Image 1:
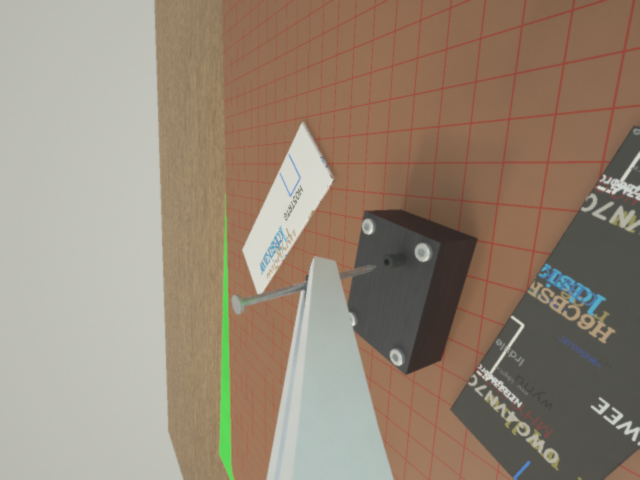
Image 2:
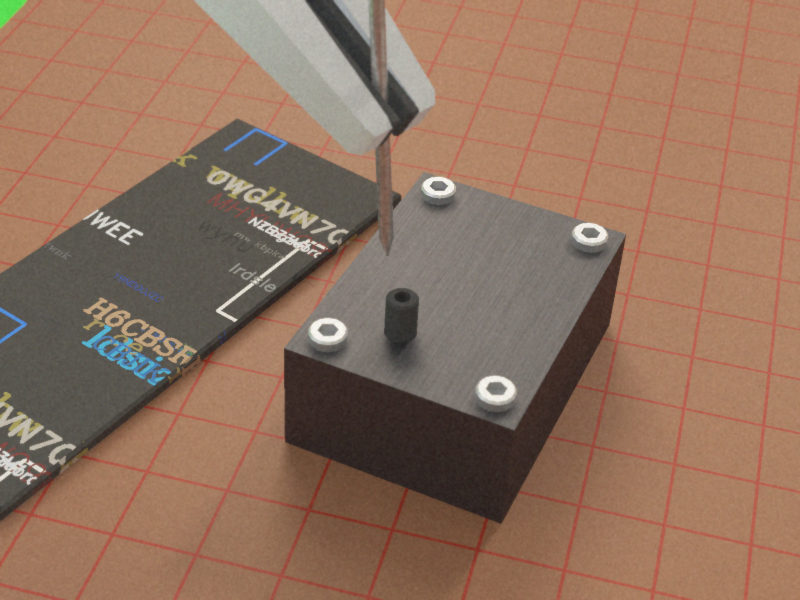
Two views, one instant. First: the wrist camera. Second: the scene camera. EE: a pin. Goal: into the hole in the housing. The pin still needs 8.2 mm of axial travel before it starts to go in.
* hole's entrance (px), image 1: [386, 262]
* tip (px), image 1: [376, 266]
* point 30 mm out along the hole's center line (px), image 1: [322, 271]
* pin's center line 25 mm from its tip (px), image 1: [324, 280]
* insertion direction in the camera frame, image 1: [0.83, -0.09, 0.55]
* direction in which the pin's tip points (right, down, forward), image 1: [0.78, -0.15, 0.61]
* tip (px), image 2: [387, 255]
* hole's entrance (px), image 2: [402, 297]
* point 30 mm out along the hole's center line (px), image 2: [411, 149]
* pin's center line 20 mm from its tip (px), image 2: [382, 150]
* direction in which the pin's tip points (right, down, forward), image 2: [0.03, 0.80, 0.60]
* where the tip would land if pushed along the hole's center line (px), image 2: [385, 293]
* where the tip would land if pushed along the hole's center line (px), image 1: [392, 263]
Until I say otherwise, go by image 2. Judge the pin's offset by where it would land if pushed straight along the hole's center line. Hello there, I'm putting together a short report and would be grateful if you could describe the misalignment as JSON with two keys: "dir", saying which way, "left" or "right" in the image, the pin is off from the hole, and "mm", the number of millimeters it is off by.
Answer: {"dir": "left", "mm": 2.9}
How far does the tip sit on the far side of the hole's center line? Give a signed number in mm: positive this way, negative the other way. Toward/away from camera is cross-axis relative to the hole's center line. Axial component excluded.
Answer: 0.7
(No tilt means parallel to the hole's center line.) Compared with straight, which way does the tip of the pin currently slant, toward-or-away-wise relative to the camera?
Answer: Toward the camera
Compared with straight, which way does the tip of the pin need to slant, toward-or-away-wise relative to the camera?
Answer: Away from the camera
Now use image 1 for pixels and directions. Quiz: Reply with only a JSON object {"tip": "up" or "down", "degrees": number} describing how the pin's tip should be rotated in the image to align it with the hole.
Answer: {"tip": "down", "degrees": 4}
